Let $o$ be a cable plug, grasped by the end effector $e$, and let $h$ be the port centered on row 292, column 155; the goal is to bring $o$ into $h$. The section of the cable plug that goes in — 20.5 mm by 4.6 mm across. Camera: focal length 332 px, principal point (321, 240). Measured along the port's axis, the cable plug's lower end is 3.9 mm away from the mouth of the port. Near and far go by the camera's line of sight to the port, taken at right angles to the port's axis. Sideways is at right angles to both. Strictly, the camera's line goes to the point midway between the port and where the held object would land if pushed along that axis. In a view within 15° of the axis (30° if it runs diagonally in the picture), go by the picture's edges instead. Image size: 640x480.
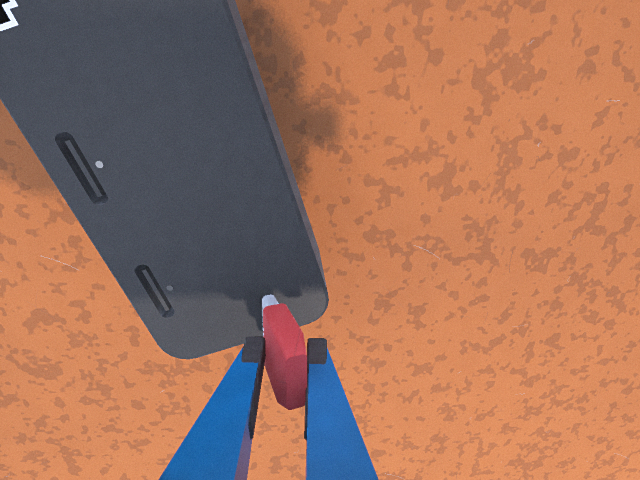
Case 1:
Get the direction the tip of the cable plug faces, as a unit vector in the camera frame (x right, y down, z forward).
[-0.37, -0.28, 0.89]
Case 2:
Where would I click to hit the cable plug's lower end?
(269, 322)
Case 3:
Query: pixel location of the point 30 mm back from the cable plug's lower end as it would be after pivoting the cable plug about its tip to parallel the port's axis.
(262, 393)
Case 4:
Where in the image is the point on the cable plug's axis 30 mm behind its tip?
(295, 379)
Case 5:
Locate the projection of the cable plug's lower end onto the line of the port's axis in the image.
(150, 298)
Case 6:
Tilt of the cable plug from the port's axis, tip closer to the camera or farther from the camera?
farther
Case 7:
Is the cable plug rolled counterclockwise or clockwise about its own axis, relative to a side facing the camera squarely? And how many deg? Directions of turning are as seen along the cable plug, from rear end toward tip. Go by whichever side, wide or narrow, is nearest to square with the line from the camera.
clockwise, 20 degrees
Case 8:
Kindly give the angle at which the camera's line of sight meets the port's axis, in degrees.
37 degrees
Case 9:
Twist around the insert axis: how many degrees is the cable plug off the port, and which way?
19°, clockwise
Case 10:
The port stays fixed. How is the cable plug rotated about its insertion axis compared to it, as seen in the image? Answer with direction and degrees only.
clockwise 19 degrees
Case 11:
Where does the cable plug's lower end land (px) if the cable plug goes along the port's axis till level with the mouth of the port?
(269, 315)
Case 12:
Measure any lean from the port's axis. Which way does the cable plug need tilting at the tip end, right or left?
Right
